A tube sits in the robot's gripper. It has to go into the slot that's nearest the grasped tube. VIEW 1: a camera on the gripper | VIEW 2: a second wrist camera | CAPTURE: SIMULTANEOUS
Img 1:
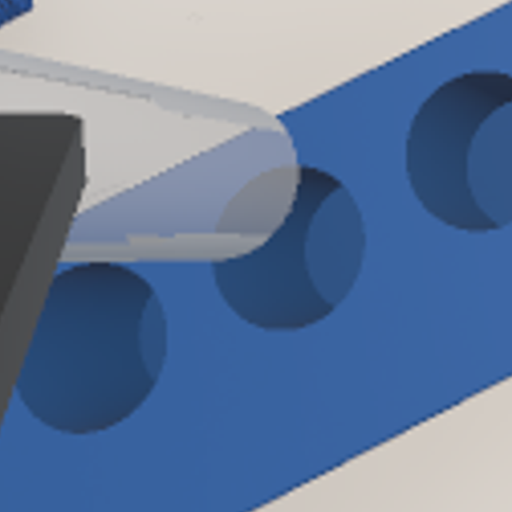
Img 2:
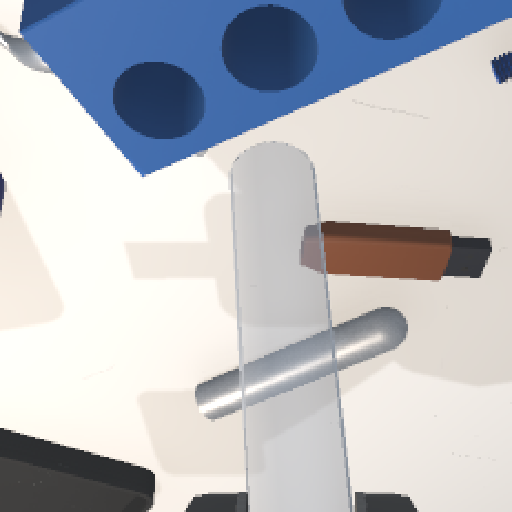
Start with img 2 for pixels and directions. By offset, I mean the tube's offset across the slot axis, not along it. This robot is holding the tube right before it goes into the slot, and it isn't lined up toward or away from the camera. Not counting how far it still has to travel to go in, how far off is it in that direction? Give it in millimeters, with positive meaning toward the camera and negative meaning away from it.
-6 mm

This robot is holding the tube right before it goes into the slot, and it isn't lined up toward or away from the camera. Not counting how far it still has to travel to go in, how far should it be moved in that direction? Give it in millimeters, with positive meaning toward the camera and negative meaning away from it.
+6 mm

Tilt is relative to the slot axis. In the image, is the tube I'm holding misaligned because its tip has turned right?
No

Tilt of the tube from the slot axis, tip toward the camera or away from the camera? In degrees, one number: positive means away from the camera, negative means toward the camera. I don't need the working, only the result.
0

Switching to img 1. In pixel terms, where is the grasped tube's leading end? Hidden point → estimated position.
(229, 179)

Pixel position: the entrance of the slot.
(288, 246)

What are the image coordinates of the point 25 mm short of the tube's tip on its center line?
(125, 169)

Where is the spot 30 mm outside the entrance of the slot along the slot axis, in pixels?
(202, 248)

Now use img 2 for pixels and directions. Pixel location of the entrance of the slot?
(269, 50)

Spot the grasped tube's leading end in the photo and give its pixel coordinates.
(271, 172)

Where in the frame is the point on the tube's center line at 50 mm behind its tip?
(292, 411)

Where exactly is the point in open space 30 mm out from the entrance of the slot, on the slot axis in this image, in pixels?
(270, 170)

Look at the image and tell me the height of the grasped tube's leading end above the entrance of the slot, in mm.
24 mm

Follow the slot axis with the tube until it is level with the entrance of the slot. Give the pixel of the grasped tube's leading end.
(271, 81)

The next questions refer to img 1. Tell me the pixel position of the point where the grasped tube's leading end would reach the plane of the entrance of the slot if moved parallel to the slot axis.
(293, 186)

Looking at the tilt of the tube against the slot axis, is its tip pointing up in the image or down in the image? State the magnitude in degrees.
0 degrees

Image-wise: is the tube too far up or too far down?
Too far up

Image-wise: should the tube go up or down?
Down

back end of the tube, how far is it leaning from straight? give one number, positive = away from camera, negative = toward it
+3°

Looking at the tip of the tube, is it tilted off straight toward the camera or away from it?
Toward
